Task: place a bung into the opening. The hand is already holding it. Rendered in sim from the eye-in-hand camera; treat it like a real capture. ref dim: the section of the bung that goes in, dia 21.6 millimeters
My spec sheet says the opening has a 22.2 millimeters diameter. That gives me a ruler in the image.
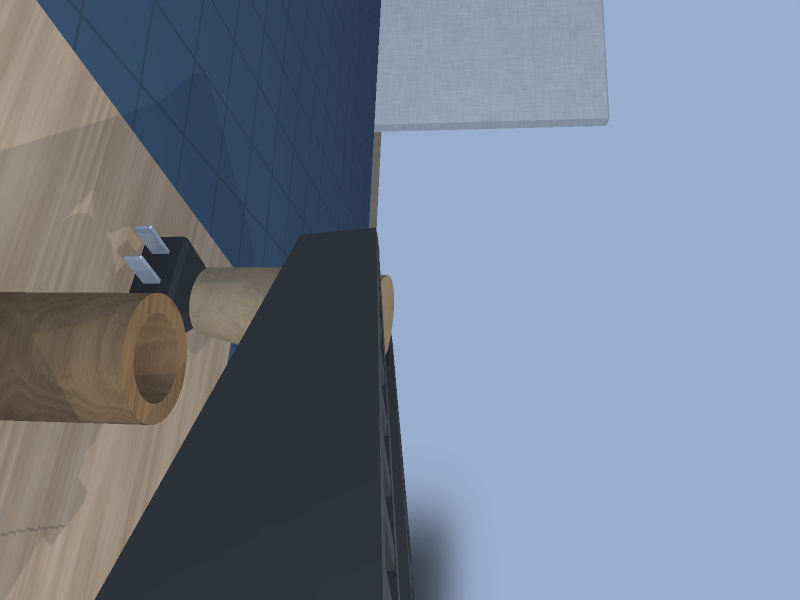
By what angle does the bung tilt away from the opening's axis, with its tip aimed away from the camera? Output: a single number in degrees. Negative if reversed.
4
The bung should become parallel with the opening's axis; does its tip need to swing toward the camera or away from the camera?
Toward
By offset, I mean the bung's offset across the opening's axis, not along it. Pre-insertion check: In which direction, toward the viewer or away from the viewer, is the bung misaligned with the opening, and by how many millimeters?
Away from the viewer, 1 mm
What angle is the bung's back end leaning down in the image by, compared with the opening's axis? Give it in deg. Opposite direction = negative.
7
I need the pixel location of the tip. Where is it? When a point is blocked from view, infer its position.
(207, 301)
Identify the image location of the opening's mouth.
(157, 358)
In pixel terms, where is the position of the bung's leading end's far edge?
(222, 302)
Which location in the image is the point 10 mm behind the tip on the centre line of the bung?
(244, 306)
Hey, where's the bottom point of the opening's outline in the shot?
(156, 403)
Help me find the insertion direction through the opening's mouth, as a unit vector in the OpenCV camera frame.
[-0.99, -0.01, 0.12]
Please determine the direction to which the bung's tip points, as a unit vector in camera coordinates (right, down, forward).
[-0.97, -0.12, 0.20]
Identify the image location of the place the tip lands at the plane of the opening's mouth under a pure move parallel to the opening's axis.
(161, 300)
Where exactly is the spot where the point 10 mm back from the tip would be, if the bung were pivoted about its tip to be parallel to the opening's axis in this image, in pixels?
(246, 301)
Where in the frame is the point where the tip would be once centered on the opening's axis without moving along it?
(203, 359)
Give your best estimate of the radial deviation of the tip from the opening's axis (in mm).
14
